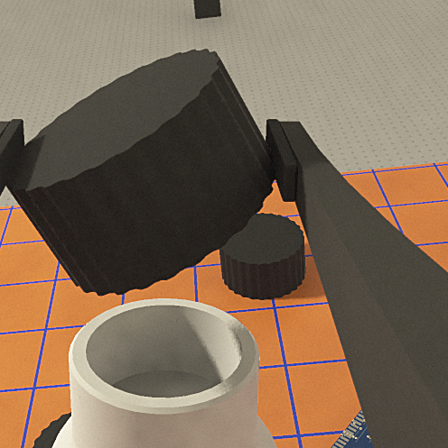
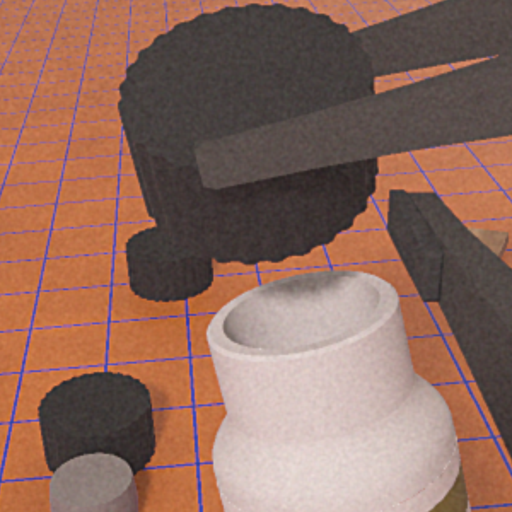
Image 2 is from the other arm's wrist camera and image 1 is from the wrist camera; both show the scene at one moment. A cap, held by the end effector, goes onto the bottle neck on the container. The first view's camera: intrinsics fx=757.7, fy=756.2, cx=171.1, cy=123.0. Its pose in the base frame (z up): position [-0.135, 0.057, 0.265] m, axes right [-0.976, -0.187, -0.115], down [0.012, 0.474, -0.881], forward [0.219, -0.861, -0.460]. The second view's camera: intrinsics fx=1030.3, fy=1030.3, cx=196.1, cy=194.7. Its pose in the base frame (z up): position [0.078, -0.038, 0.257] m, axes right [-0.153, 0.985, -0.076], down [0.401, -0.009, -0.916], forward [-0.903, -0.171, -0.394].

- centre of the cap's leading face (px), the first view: (171, 213)
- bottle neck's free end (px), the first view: (164, 346)
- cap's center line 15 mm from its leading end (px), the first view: (132, 151)
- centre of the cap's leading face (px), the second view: (258, 174)
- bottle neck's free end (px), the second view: (300, 310)
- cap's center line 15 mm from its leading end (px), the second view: (249, 115)
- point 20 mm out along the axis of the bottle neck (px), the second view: (278, 216)
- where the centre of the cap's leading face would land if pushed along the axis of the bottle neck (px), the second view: (291, 309)
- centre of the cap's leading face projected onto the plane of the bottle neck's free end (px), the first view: (171, 342)
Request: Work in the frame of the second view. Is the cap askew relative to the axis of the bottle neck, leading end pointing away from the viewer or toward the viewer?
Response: away
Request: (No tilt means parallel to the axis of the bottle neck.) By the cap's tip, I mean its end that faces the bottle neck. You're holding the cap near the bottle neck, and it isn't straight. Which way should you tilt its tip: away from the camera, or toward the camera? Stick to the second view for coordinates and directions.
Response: toward
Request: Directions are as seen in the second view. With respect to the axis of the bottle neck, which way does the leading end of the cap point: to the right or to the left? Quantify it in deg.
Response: 3.1° left
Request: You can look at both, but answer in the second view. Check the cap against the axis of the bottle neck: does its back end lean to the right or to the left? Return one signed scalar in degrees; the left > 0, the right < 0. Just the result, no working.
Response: -3.1
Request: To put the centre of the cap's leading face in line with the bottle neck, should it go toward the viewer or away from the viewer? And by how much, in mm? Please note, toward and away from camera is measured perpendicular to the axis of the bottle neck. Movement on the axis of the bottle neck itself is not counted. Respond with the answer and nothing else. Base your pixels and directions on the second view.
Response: 1.5 mm toward
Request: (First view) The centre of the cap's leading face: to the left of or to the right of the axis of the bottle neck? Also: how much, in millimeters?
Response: 1.5 mm right
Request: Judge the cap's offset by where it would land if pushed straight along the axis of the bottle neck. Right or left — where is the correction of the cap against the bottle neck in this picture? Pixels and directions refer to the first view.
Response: Left
